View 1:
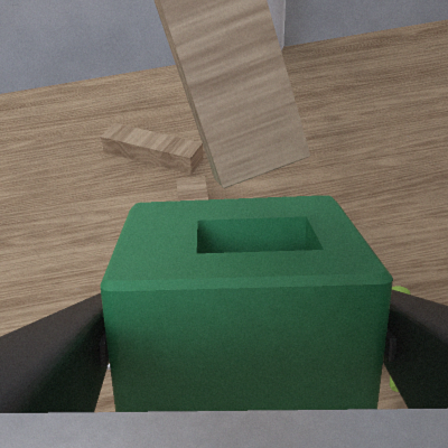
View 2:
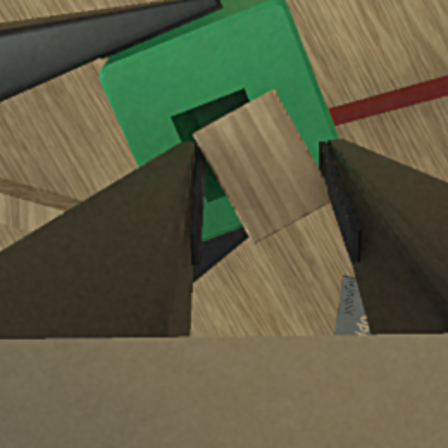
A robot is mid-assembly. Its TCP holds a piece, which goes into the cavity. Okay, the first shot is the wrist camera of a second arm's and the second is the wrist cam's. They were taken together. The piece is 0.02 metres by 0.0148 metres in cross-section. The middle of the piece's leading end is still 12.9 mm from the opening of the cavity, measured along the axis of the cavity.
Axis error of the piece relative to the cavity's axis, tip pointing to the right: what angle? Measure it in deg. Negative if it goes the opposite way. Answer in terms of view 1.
17
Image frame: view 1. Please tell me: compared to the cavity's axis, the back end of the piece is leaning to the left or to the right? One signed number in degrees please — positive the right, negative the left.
-17
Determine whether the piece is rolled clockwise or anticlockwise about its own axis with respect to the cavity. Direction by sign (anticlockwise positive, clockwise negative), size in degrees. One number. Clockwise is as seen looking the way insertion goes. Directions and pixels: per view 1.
7
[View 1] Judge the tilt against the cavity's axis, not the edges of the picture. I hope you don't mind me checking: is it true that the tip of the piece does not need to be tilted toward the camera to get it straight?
Yes
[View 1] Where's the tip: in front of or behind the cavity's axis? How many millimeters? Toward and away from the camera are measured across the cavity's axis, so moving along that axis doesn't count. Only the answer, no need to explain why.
7.5 mm behind
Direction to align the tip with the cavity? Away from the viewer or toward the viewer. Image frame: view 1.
Toward
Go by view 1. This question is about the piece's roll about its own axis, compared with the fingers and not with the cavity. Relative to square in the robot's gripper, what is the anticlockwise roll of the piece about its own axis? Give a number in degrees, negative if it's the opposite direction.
28
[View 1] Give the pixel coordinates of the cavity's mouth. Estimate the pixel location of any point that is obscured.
(255, 233)
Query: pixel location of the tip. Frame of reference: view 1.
(260, 169)
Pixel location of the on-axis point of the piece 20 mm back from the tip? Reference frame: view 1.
(232, 82)
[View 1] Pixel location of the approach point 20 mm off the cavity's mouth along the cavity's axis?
(255, 145)
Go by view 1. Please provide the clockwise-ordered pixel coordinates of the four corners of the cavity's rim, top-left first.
(197, 220), (306, 216), (323, 249), (196, 253)
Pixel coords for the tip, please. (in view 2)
(255, 157)
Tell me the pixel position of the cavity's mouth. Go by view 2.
(225, 146)
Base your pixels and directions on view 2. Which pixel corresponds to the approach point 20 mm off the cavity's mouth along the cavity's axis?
(226, 171)
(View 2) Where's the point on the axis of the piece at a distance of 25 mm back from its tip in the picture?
(257, 159)
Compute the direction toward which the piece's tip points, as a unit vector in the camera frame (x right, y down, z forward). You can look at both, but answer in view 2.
[0.05, 0.05, 1.00]
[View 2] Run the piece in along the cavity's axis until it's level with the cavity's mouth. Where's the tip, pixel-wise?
(253, 142)
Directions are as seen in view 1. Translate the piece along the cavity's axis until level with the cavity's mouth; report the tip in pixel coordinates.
(259, 222)
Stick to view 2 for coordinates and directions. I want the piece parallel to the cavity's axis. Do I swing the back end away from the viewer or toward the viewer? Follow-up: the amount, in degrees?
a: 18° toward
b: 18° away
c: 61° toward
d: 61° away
b
